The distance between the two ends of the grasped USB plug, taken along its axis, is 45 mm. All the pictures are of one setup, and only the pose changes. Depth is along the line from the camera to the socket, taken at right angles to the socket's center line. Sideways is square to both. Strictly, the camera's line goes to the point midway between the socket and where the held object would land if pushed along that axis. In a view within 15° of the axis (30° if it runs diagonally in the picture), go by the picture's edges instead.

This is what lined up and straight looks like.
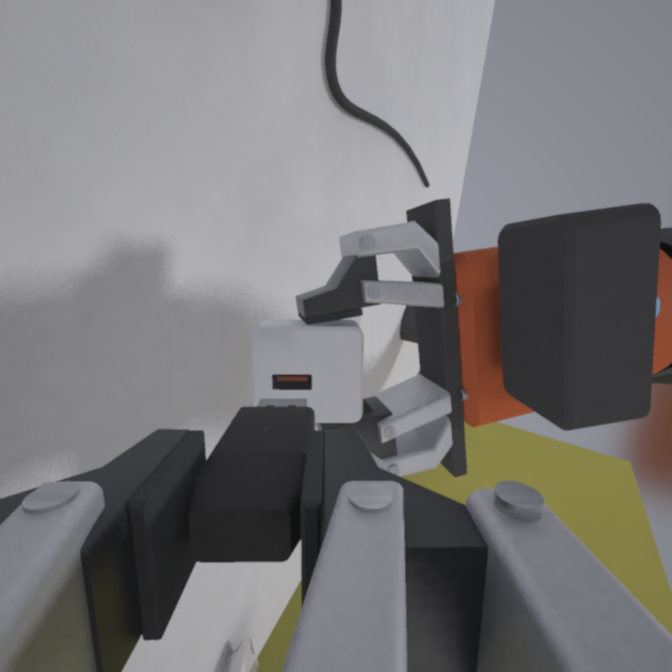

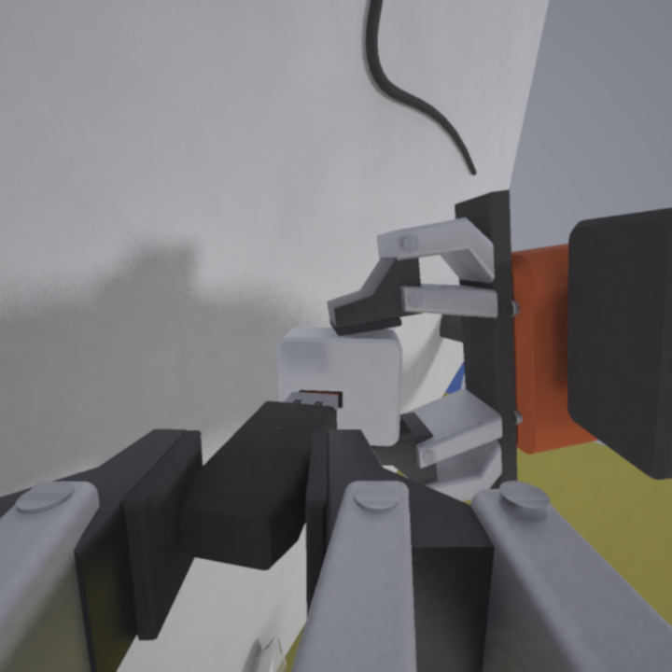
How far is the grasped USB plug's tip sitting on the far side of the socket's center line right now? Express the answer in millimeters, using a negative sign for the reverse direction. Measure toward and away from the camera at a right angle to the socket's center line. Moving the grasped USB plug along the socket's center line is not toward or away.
-3.0
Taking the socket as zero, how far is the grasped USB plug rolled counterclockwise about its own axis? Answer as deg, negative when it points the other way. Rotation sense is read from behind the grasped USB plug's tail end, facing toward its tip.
1
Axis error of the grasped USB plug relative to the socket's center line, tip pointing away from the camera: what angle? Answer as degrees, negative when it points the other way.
-4
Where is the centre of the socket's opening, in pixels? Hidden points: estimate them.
(320, 399)

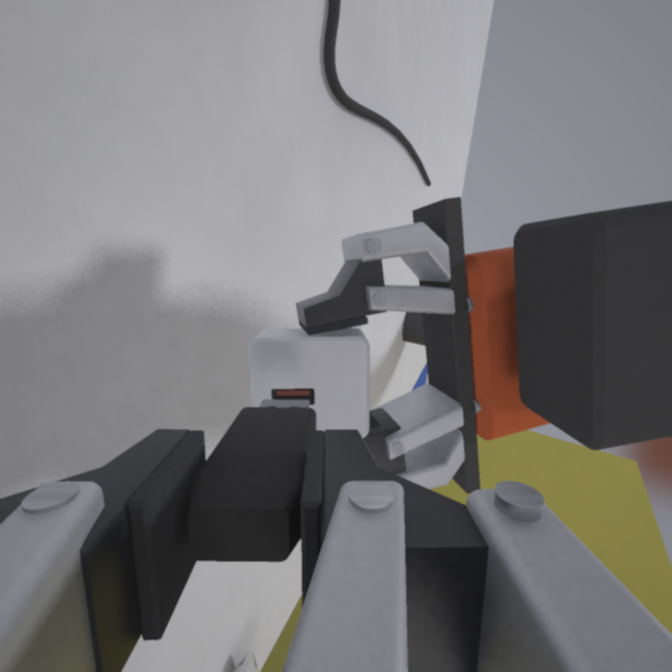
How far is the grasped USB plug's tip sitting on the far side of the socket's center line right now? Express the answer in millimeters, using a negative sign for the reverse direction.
-1.2
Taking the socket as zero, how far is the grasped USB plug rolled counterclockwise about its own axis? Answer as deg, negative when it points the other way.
-1
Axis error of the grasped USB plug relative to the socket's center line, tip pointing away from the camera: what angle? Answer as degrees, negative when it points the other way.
0
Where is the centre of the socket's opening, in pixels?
(293, 396)

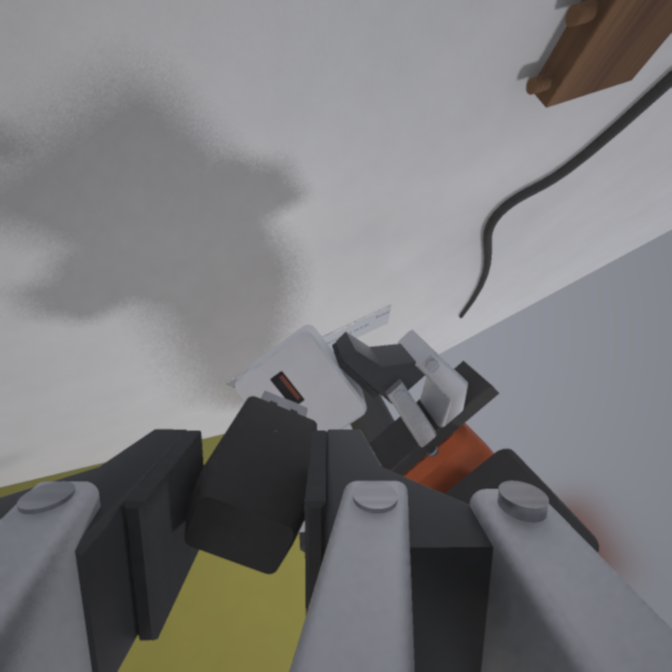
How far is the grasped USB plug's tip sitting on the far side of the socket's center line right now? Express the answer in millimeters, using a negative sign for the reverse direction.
-4.3
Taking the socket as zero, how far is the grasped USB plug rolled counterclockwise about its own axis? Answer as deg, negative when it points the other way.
30
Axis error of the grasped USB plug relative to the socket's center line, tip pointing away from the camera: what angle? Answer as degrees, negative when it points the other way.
0
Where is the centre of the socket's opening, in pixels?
(287, 389)

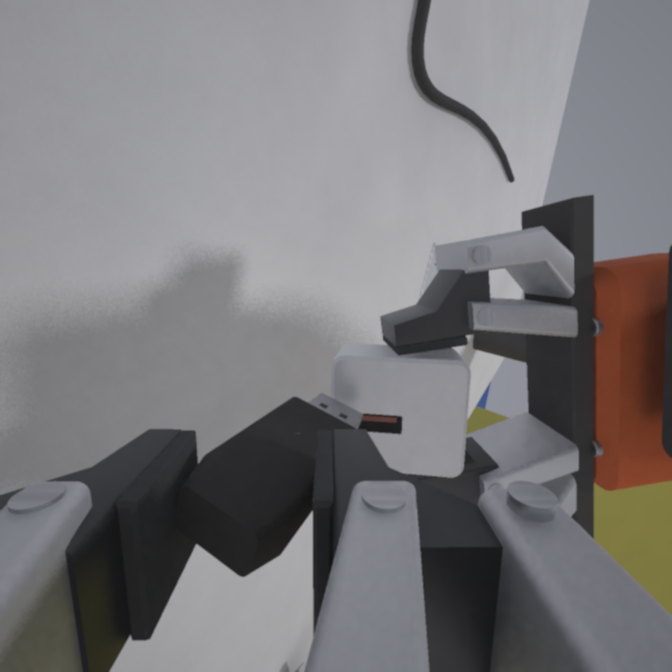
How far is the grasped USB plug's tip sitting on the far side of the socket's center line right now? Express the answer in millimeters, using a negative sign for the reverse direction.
-2.8
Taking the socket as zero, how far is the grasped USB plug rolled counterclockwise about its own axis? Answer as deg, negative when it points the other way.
-19
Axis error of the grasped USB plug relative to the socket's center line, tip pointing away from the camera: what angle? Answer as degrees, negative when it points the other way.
-3
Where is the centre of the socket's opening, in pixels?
(377, 423)

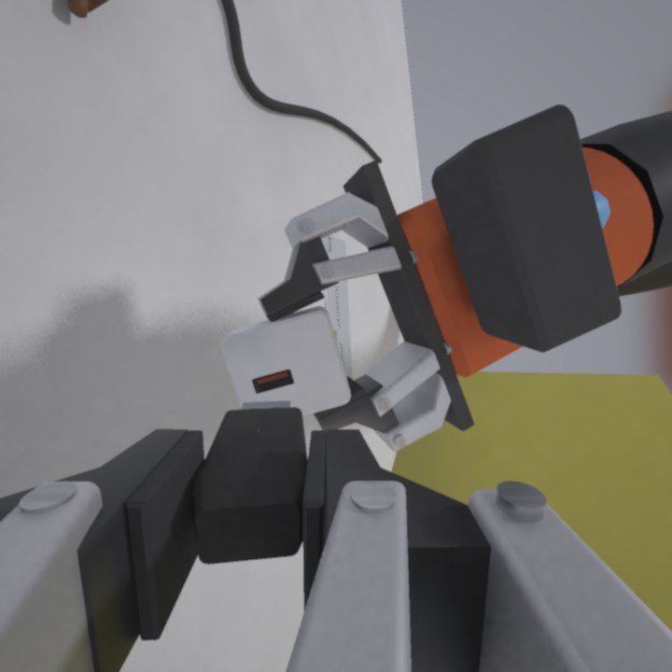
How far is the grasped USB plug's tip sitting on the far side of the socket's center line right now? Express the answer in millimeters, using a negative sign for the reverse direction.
0.7
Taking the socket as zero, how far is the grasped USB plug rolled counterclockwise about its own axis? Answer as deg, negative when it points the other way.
-16
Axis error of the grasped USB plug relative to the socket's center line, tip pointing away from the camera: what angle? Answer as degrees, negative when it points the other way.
3
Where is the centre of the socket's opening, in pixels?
(273, 381)

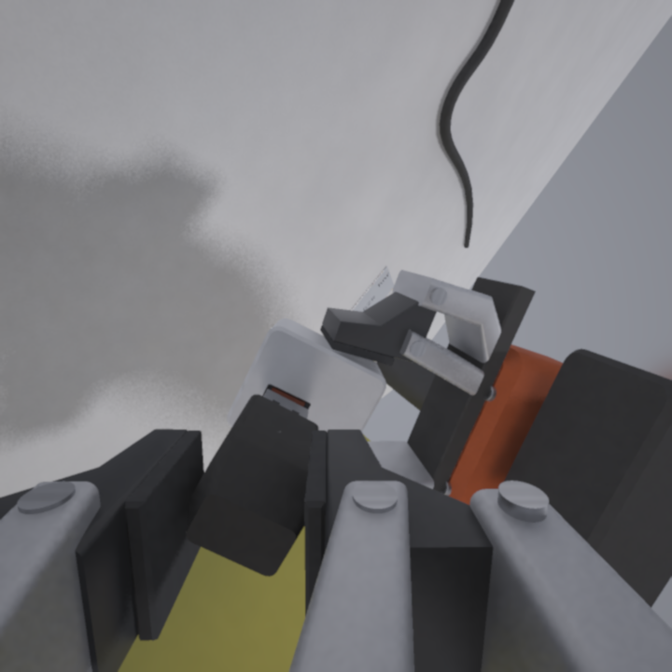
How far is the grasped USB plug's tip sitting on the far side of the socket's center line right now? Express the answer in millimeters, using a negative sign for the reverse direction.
0.2
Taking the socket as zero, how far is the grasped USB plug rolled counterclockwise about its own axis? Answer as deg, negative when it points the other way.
-2
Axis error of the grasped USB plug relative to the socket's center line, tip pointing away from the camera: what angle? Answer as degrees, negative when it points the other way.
0
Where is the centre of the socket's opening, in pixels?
(286, 401)

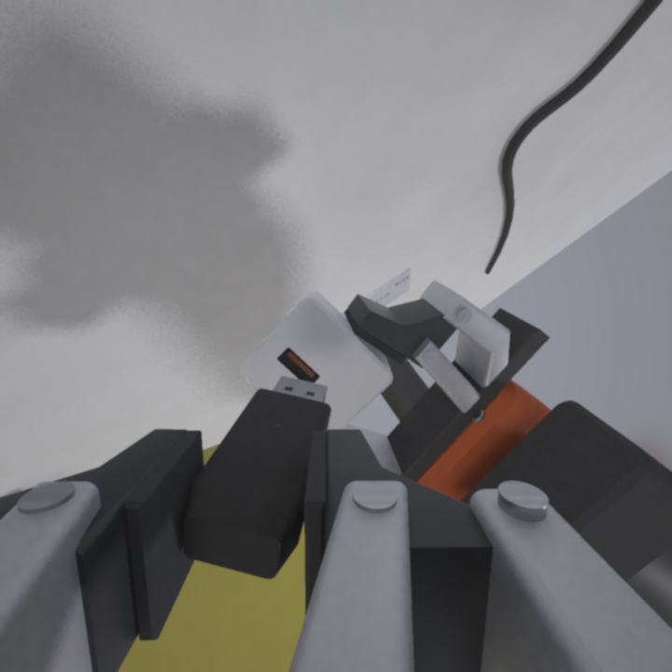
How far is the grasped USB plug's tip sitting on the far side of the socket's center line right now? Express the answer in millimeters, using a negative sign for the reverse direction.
0.6
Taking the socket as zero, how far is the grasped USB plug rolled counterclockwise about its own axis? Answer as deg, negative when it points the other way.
33
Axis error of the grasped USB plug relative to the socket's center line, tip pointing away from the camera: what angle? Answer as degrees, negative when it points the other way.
-8
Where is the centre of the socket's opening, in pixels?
(298, 367)
